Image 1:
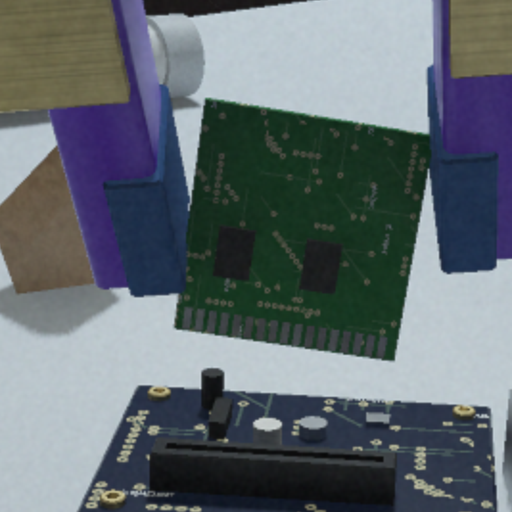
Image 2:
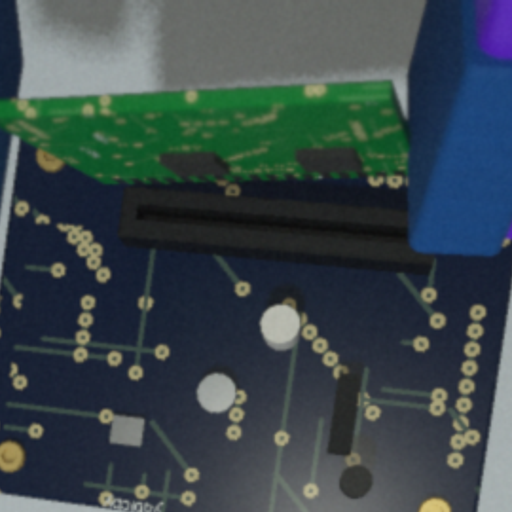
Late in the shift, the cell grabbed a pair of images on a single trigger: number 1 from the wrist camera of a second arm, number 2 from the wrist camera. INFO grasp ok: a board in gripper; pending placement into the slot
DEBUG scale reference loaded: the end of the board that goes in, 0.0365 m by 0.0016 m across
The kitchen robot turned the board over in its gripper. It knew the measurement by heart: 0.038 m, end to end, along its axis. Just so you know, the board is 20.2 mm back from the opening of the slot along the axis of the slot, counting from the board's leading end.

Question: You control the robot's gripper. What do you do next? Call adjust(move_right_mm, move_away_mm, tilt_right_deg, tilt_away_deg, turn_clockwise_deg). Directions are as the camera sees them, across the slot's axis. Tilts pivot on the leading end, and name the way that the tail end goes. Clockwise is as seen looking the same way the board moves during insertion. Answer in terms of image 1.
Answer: adjust(-1.2, 0.8, -7, -7, 5)
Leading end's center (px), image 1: (284, 344)
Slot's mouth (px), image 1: (274, 452)
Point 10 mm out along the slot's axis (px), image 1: (275, 398)
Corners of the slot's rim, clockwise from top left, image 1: (167, 442), (383, 456), (383, 462), (165, 448)
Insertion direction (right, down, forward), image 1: [-0.05, 0.92, 0.39]
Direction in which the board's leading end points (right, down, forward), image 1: [-0.17, 0.95, 0.27]
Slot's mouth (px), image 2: (274, 223)
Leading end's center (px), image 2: (256, 173)
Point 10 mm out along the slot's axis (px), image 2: (271, 203)
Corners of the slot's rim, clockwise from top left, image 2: (137, 203), (420, 228), (418, 245), (135, 219)
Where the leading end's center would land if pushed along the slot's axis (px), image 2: (265, 217)
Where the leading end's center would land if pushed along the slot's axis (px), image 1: (281, 454)
